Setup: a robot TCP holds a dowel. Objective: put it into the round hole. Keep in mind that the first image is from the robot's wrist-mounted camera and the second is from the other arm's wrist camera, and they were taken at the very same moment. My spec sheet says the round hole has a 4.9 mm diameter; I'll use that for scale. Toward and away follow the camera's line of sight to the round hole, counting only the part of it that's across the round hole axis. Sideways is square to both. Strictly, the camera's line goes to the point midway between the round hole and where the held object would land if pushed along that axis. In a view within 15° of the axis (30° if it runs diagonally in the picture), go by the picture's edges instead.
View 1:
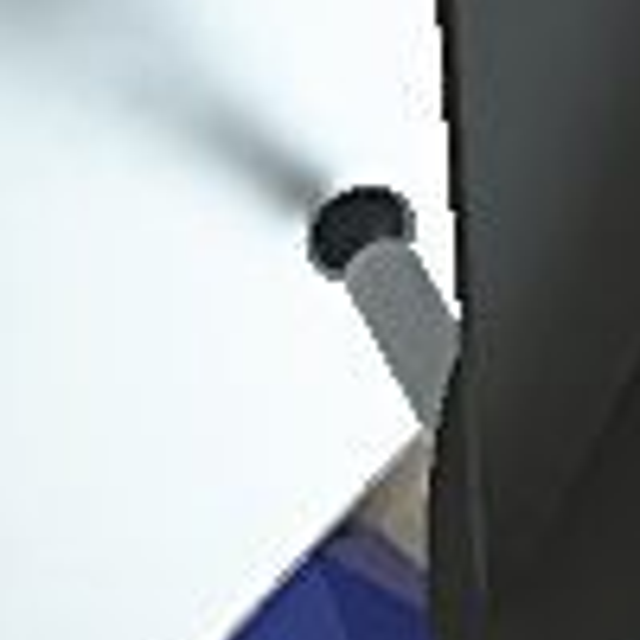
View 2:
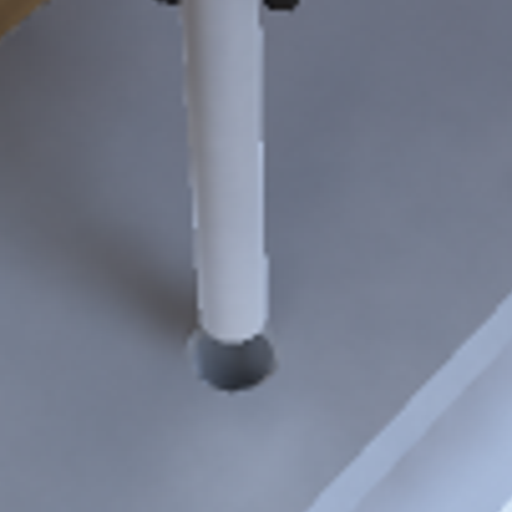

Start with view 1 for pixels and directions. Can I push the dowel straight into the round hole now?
Yes. It's lined up and straight, so guide it straight in.
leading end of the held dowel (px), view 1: [382, 274]
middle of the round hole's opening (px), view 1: [361, 235]
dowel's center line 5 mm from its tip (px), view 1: [408, 320]
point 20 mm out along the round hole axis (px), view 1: [469, 423]
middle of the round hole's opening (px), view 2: [233, 352]
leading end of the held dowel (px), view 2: [232, 315]
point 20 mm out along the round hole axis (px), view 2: [224, 136]
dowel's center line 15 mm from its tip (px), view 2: [225, 150]
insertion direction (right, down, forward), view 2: [0.00, 0.56, 0.83]
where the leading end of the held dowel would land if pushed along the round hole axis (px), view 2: [234, 355]
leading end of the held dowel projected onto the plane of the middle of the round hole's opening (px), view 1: [362, 238]
